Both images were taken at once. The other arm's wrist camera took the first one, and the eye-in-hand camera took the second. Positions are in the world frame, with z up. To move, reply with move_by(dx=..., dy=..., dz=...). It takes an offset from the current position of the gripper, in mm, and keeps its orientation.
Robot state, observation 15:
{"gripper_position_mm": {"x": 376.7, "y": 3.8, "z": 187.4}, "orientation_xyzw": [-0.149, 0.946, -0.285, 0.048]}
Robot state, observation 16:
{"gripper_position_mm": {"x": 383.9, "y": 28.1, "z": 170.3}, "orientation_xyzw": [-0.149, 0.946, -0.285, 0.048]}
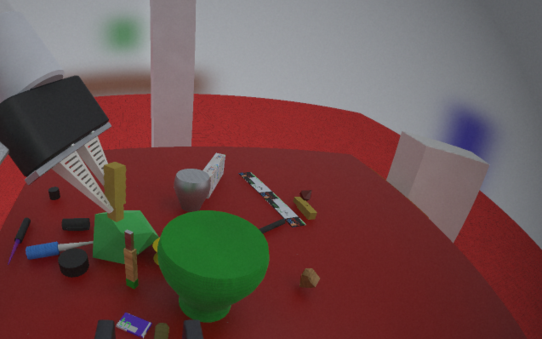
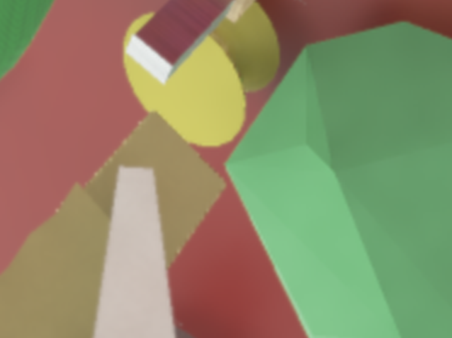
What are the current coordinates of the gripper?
{"x": 383.9, "y": 28.1, "z": 170.3}
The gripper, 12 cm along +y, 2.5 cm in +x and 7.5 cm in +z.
move_by(dx=25.0, dy=120.0, dz=75.0)
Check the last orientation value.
[-0.149, 0.946, -0.285, 0.048]
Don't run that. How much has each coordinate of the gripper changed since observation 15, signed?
{"x": 7.2, "y": 24.3, "z": -17.1}
